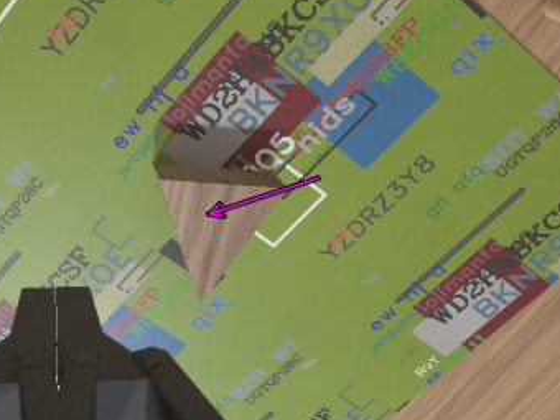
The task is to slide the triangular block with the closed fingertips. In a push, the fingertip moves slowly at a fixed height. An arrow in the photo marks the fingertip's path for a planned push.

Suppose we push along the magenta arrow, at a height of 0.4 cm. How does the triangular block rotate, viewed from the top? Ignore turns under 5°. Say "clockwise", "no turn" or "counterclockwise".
counterclockwise
